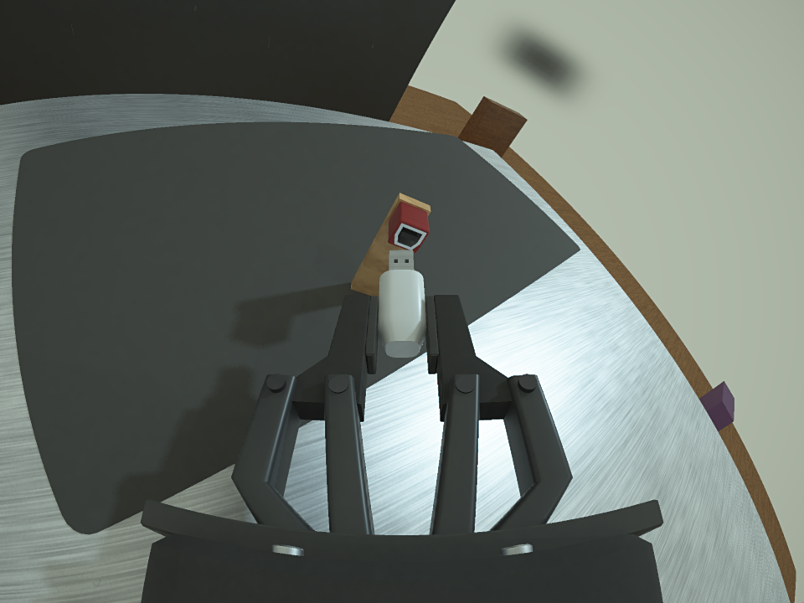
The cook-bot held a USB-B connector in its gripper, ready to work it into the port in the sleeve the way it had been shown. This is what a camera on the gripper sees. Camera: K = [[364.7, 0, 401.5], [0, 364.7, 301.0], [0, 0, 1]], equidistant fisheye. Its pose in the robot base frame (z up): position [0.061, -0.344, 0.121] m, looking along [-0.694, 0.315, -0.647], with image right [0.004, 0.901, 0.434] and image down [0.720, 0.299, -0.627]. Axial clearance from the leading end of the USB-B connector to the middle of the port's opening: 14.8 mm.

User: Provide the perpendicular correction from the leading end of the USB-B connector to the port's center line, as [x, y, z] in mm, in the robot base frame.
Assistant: [0.0, 3.5, -0.8]

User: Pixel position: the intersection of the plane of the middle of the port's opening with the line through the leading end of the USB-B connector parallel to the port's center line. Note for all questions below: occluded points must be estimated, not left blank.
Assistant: (401, 232)

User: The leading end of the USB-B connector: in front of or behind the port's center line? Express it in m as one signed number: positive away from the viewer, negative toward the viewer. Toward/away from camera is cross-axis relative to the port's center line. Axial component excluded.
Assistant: -0.002

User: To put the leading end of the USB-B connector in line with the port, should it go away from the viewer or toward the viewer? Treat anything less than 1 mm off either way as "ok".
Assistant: away

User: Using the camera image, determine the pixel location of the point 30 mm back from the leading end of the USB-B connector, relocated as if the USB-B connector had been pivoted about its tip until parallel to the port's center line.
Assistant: (401, 324)

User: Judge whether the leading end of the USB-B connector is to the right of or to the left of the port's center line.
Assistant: left

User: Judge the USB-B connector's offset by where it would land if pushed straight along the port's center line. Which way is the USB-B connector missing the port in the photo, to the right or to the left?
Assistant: It's missing it to the left.

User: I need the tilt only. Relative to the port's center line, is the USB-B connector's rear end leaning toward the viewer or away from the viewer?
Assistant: away

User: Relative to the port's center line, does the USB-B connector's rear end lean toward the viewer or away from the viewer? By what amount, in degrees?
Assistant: away, 4°

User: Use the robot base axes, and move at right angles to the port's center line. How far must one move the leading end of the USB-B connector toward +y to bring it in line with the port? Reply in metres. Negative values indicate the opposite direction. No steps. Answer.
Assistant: 0.004

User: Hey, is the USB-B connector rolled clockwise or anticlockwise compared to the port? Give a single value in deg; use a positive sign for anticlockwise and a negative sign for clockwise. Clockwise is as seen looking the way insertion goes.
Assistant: 26

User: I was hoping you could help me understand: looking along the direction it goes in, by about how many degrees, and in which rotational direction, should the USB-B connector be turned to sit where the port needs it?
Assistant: 26° clockwise

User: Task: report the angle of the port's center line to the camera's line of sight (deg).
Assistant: 36°

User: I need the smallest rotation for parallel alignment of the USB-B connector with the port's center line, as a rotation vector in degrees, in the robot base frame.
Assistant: [0, -3, -2]

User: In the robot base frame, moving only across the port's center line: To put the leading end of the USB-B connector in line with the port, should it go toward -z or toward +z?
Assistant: -z

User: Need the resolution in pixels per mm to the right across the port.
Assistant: 2.6

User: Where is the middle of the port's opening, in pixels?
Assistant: (408, 237)

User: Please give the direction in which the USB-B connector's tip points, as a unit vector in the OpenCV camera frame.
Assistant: [-0.01, -0.76, 0.65]

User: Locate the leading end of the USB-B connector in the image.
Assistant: (401, 257)

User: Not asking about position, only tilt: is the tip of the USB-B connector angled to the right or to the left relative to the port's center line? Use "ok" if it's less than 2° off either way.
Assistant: ok

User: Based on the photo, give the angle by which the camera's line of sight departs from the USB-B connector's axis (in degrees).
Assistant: 43°

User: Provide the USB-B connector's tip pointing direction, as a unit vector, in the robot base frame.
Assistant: [-1.00, -0.03, 0.05]
